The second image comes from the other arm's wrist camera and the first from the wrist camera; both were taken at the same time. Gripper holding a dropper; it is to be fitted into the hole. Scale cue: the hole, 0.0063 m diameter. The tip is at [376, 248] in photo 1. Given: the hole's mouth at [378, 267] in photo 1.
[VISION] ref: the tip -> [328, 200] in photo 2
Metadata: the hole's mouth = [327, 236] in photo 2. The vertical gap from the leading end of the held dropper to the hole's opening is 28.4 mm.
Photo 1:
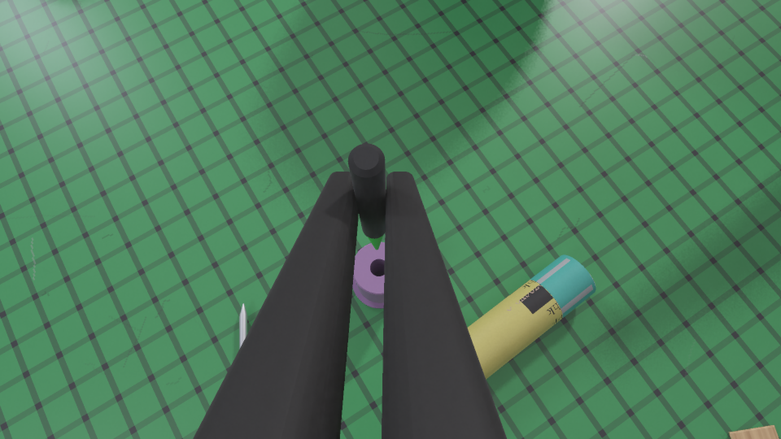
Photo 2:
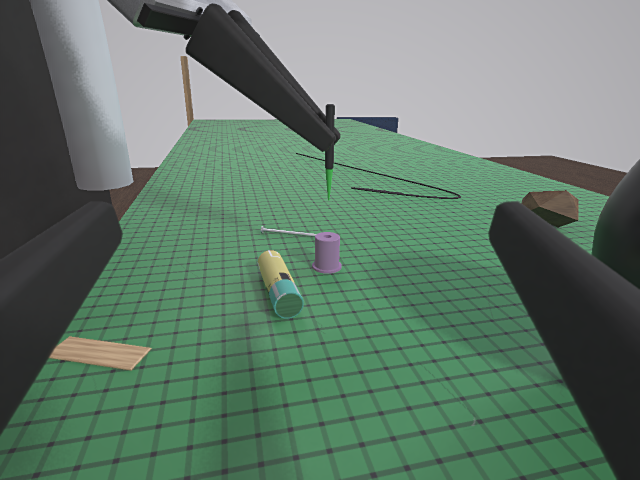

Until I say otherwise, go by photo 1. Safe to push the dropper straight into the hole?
Yes. It's lined up and straight, so push it straight in.
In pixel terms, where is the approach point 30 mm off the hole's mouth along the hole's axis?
[376, 247]
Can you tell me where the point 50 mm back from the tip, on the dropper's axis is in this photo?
[370, 191]
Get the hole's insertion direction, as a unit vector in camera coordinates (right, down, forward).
[0.00, 0.29, 0.96]
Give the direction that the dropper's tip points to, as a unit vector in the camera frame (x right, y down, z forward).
[0.00, 0.28, 0.96]
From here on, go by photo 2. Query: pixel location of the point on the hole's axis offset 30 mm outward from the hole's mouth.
[328, 198]
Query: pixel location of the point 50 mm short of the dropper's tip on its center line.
[329, 129]
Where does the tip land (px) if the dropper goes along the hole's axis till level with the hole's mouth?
[327, 236]
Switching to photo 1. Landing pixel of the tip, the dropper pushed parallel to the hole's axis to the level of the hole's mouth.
[379, 267]
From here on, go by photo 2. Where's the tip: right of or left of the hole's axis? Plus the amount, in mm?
right, 0.2 mm
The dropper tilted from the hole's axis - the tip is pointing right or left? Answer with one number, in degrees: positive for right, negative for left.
0.4
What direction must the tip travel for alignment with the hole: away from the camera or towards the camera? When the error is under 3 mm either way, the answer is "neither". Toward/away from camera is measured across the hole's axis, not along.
neither
